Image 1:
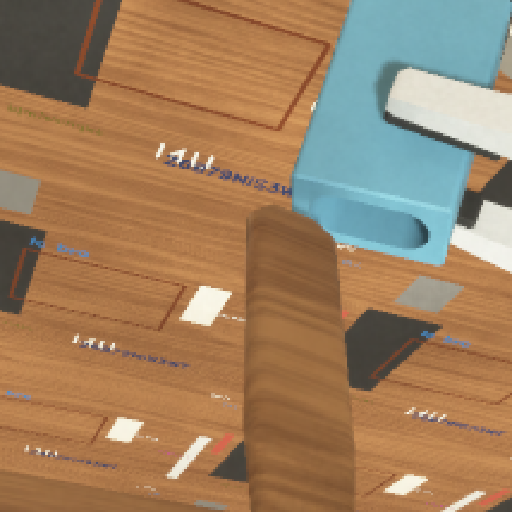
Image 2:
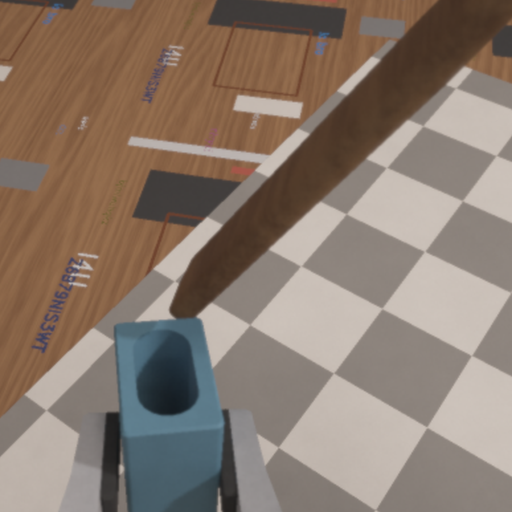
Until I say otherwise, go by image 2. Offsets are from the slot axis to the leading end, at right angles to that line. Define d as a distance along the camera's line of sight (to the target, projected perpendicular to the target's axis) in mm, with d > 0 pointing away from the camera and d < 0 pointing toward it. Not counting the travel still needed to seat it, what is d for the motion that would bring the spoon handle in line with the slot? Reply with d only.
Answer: -10.0

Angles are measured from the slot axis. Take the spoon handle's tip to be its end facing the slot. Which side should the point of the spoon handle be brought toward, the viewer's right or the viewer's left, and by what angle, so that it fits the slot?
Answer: The viewer's right, 30°

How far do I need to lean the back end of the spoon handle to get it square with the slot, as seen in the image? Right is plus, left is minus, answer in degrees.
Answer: -30°

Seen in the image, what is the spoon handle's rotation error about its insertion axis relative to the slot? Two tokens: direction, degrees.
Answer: clockwise 21

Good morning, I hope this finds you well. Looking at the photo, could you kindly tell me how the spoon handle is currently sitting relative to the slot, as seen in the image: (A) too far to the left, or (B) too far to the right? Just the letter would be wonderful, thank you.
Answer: B

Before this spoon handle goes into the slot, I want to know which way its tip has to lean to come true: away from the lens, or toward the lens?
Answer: Toward the lens

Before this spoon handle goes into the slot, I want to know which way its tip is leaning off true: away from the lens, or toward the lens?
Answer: Away from the lens

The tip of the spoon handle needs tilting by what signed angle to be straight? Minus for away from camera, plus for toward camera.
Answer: +14°
